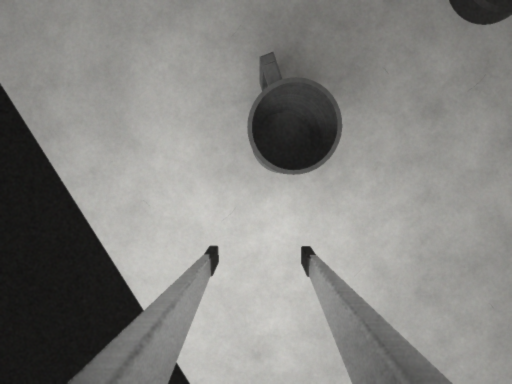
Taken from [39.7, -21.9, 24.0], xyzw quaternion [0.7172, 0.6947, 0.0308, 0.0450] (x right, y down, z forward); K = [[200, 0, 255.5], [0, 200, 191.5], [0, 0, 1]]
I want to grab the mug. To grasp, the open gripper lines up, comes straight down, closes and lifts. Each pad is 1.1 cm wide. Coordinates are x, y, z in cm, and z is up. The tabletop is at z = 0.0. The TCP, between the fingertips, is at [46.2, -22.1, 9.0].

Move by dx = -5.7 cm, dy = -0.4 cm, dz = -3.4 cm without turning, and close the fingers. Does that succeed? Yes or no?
No

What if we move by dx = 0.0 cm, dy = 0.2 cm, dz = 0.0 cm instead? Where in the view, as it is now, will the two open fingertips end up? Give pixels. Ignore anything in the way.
[221, 254] and [303, 254]

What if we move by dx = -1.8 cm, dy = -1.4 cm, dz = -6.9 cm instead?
[218, 213] and [275, 213]

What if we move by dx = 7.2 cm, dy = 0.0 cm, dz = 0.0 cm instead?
[223, 338] and [301, 340]

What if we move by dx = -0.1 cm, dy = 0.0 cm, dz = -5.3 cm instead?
[228, 232] and [290, 232]
